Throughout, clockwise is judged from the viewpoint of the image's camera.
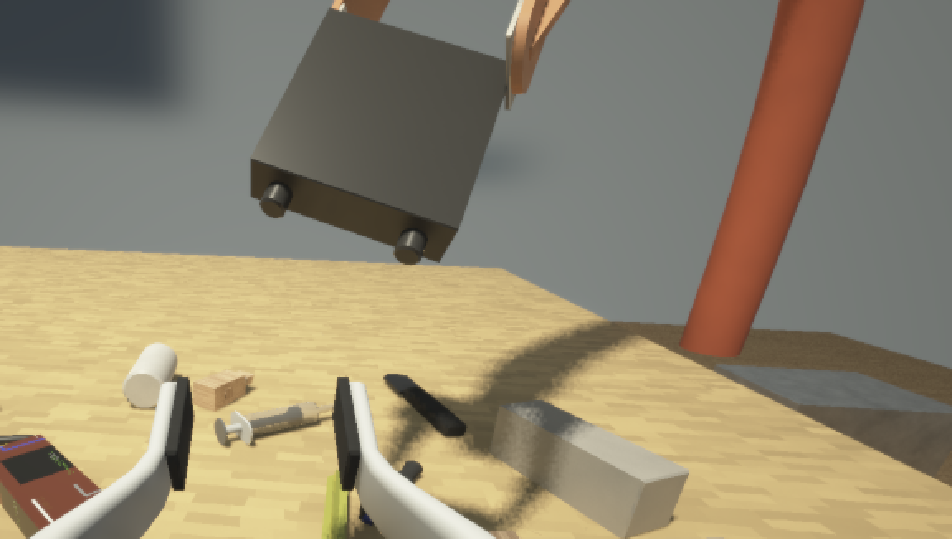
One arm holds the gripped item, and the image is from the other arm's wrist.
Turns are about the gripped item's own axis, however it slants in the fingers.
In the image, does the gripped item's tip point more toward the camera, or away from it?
Toward
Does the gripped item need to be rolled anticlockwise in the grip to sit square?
Yes
